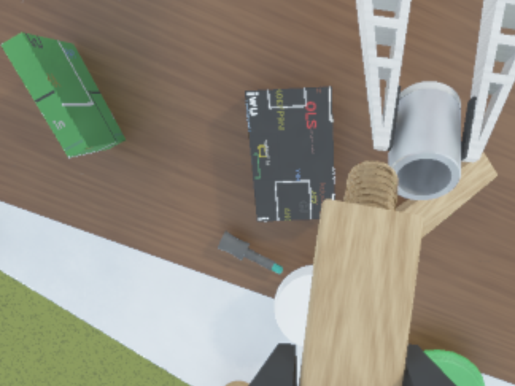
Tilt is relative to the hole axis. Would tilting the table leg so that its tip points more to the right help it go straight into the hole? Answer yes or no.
no
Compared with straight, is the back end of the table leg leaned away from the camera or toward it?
Toward the camera
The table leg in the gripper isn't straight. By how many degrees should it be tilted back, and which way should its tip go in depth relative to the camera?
6°, tip toward the camera
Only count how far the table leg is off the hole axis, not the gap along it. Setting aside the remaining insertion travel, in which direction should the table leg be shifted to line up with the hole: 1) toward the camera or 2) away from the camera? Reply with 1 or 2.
2
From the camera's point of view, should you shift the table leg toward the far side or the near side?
The far side
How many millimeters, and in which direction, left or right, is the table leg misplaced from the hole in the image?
16 mm, left
